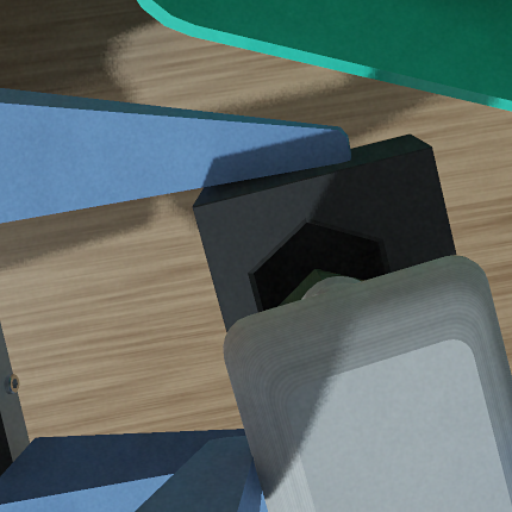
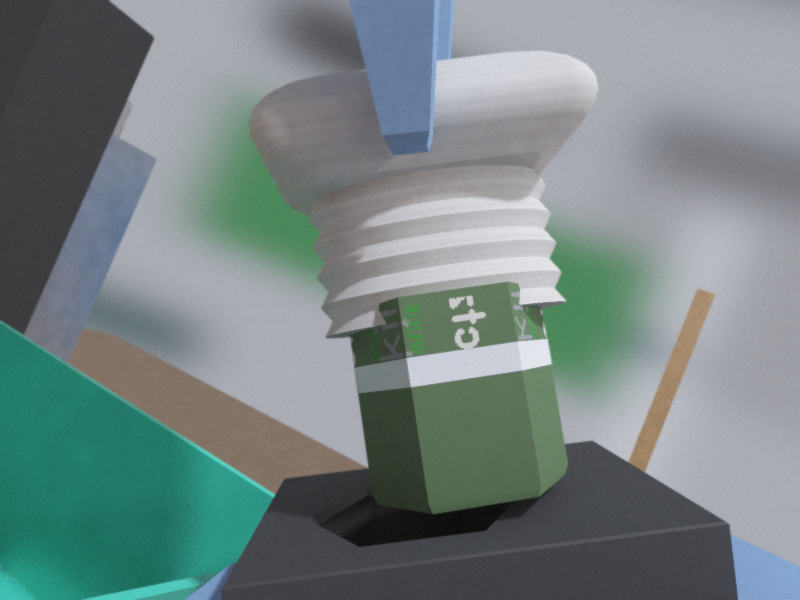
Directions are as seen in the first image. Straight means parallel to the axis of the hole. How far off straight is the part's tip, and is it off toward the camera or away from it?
2°, away from the camera
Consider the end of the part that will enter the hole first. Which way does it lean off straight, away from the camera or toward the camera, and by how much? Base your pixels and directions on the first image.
Away from the camera, 2°
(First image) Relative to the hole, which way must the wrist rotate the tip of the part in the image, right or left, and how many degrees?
Right, 6 degrees
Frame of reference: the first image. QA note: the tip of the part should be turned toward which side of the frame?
Right
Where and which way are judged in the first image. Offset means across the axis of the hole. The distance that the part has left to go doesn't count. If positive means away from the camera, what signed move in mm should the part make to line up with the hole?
-8 mm
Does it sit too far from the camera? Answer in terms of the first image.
Yes.
